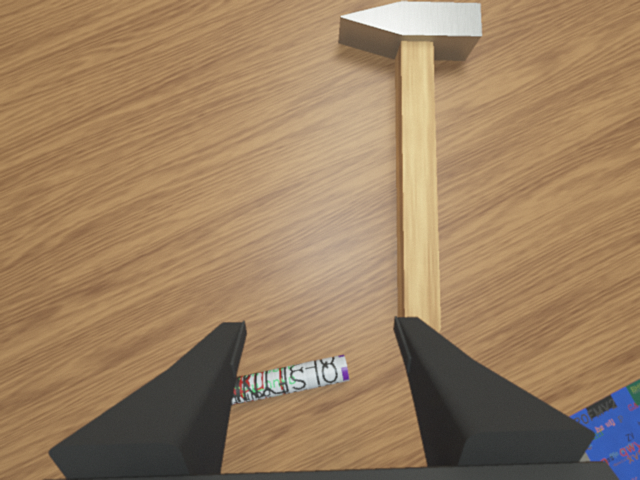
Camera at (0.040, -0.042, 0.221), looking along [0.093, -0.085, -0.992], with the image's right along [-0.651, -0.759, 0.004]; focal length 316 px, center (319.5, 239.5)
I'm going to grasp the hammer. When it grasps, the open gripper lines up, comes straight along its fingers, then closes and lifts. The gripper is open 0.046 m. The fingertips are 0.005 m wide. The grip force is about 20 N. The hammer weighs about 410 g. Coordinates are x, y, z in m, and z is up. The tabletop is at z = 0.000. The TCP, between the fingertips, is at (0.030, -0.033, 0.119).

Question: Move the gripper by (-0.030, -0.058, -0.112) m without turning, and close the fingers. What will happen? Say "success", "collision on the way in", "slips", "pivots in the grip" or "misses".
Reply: pivots in the grip

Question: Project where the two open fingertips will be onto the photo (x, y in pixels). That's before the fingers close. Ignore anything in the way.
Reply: (379, 279) and (447, 277)
